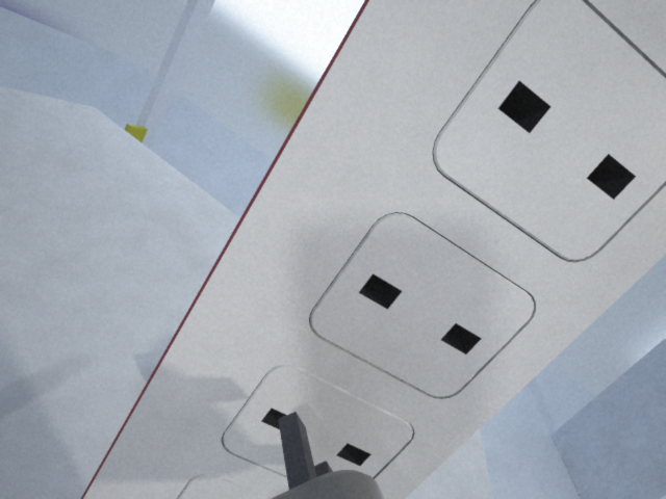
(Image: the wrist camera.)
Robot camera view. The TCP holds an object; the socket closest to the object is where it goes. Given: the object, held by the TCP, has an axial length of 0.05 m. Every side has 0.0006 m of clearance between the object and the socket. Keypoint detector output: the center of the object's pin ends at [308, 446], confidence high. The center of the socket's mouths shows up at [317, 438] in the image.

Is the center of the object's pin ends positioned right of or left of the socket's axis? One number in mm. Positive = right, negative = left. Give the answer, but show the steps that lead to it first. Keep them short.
Tip at [308, 446], socket at [317, 438]
Gap along the axis ≈ 5.7 mm
Pushed straight in, it lands at [309, 426]
Its miss has a component of 8.7 px left
Scale that way ≈ 4.0 px/mm
Offset = 8.7 / 4.0 = 2.2 mm
Answer: -2.2

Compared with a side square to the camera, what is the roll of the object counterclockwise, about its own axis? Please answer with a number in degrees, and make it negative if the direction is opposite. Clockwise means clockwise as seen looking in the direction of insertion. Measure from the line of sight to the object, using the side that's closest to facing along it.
+12

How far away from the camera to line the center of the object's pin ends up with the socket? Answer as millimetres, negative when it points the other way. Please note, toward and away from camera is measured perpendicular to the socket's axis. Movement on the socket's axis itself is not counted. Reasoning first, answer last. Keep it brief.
Tip at [308, 446], socket at [317, 438]
Gap along the axis ≈ 5.7 mm
Pushed straight in, it lands at [309, 426]
Its miss has a component of 11.8 px closer to the camera
Scale that way ≈ 2.95 px/mm
Offset = 11.8 / 2.95 = 4.0 mm
Answer: +4.0

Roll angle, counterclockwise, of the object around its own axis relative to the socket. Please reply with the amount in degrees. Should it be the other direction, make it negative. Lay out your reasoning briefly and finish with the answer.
Across its tip, its midline runs from [300, 450] to [316, 443]
Matched to the socket, that would run from [303, 452] to [312, 441]
So it's rolled about 39° clockwise
Answer: -39

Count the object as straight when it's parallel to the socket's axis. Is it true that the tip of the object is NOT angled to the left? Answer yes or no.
no

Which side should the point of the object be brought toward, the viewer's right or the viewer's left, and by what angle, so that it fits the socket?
The viewer's right, 15°

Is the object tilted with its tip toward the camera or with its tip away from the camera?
It's tilted 7° with its tip toward the camera.
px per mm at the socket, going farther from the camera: 2.9
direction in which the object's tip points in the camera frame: [-0.27, -0.47, 0.84]
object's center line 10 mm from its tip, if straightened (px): [305, 490]
